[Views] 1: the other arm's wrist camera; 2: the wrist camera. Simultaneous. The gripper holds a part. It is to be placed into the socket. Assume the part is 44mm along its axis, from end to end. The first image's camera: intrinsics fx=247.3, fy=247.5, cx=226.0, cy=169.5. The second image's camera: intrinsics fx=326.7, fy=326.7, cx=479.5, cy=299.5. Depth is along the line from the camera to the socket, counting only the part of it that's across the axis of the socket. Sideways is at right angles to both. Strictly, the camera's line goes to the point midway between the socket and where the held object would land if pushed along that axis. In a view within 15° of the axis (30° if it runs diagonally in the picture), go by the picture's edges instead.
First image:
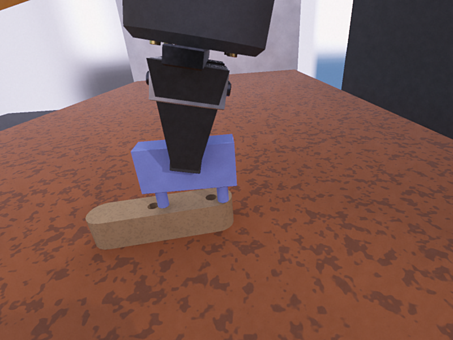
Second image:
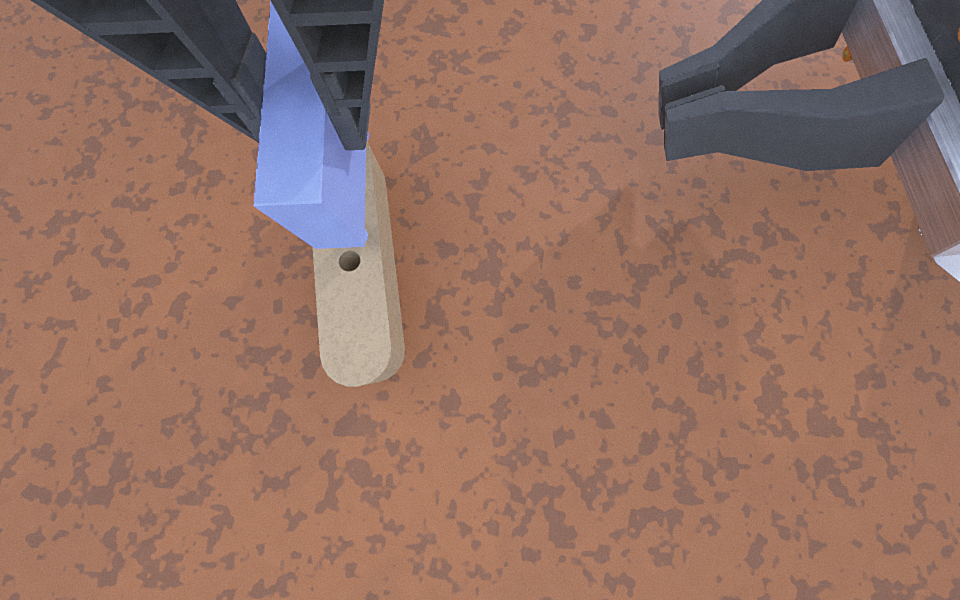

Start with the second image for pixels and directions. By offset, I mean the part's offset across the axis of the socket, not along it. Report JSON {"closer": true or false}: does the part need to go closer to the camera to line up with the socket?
{"closer": true}
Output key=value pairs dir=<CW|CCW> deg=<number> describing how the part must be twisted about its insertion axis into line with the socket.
dir=CCW deg=6.2
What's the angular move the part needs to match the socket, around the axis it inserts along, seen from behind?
6.2 degrees counterclockwise
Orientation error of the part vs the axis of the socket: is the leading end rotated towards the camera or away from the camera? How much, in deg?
0.0°
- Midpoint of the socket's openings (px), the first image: [182, 201]
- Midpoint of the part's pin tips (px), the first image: [193, 203]
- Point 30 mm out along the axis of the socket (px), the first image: [175, 163]
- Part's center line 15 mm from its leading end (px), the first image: [190, 184]
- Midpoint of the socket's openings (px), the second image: [344, 209]
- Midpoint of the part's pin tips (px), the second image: [358, 185]
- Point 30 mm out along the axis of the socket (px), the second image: [303, 161]
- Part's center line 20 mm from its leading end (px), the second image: [336, 152]
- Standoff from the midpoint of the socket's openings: 1.7 mm
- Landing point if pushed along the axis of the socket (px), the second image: [360, 187]
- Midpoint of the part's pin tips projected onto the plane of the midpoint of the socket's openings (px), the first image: [194, 205]
